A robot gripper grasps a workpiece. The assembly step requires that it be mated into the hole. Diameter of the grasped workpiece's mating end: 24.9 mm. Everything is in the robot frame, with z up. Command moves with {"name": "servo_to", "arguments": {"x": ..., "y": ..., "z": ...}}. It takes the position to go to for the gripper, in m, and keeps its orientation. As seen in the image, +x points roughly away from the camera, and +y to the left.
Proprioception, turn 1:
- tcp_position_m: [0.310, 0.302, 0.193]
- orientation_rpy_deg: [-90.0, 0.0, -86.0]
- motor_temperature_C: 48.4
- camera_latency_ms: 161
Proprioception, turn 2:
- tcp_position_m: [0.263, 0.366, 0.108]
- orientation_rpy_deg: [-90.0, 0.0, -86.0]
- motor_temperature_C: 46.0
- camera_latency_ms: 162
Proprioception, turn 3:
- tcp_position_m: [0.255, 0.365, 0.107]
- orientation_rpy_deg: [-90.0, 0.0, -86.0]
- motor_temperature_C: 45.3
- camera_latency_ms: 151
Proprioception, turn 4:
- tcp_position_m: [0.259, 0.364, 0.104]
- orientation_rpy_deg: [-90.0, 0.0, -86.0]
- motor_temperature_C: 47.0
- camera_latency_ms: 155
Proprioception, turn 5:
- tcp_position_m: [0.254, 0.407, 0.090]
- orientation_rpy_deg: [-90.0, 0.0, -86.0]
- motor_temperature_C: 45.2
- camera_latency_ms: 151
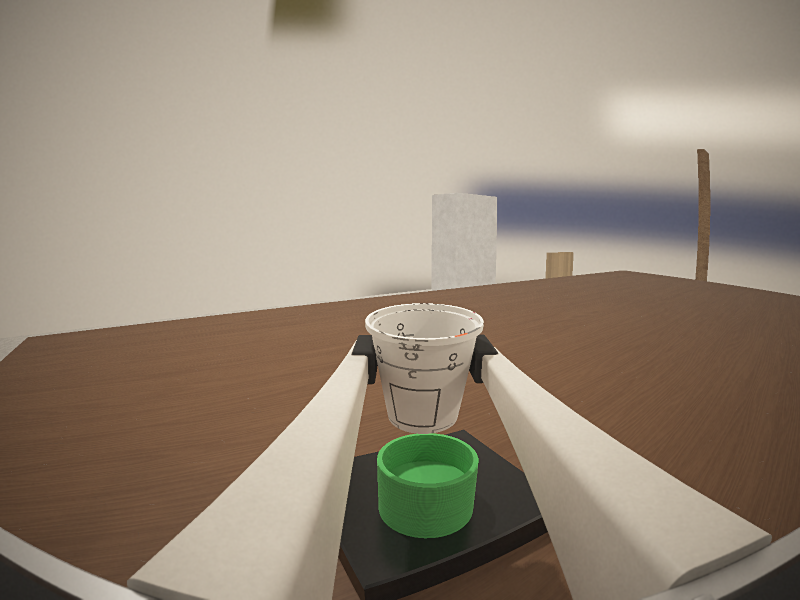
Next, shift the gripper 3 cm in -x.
{"name": "servo_to", "arguments": {"x": 0.224, "y": 0.407, "z": 0.090}}

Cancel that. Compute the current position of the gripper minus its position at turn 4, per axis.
[-0.005, 0.043, -0.014]

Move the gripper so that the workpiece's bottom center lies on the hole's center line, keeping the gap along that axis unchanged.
{"name": "servo_to", "arguments": {"x": 0.266, "y": 0.405, "z": 0.090}}
